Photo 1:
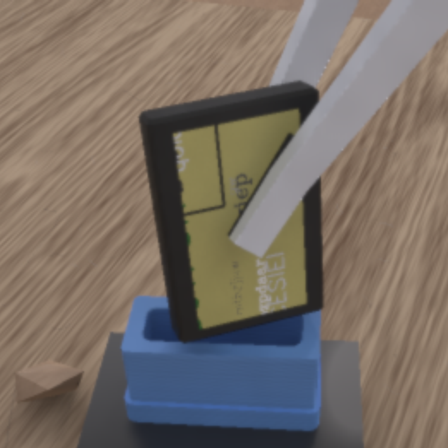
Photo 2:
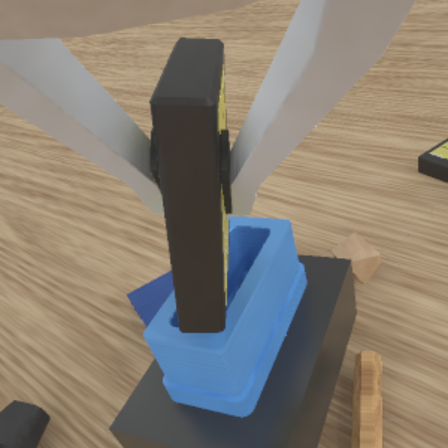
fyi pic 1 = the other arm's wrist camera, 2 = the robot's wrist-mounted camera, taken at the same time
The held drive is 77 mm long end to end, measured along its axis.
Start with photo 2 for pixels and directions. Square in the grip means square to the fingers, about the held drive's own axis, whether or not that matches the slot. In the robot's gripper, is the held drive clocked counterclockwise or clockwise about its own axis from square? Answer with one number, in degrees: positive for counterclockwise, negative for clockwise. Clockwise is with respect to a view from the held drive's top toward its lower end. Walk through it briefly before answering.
Across its lower end, its midline runs from (190, 279) to (224, 279)
Square in the fingers, that would run from (190, 279) to (224, 279)
So it's rolled about 0°
Answer: 0
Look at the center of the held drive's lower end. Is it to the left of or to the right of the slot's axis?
Left
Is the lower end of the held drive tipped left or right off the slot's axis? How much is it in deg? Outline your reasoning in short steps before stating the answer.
Lower end at (207, 279)
50 mm back along its center line: (198, 155)
If it were straight, that would be at (161, 159)
The difference has a component of 36.0 px right
At about 3.34 px/mm, that's 36.0 / 3.34 = 10.8 mm
Its top leans asin(10.8 / 50) = 12° that way, so its lower end points left
Answer: 12° left
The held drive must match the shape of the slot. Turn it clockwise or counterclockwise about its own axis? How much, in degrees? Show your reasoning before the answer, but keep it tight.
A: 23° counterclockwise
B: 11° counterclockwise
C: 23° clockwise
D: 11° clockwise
Across its lower end, its midline runs from (190, 279) to (224, 279)
Matched to the slot, that would run from (192, 275) to (222, 283)
So it's rolled about 23° counterclockwise
Answer: C
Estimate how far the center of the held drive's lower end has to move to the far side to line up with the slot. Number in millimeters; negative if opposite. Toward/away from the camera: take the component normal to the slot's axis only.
6.6
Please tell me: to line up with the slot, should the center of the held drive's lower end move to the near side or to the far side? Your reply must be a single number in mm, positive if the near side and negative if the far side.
-6.6
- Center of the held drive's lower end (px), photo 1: (247, 319)
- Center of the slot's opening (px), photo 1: (222, 325)
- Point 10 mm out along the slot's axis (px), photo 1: (221, 305)
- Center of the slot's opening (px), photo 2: (224, 271)
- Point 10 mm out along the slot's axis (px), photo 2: (217, 252)
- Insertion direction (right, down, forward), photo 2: [0.17, 0.76, 0.62]
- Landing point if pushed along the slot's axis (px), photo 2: (210, 288)
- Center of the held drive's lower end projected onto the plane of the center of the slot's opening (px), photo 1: (247, 329)
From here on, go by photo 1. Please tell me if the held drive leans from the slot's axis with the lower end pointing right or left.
Right
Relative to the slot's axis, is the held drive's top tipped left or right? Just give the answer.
Left
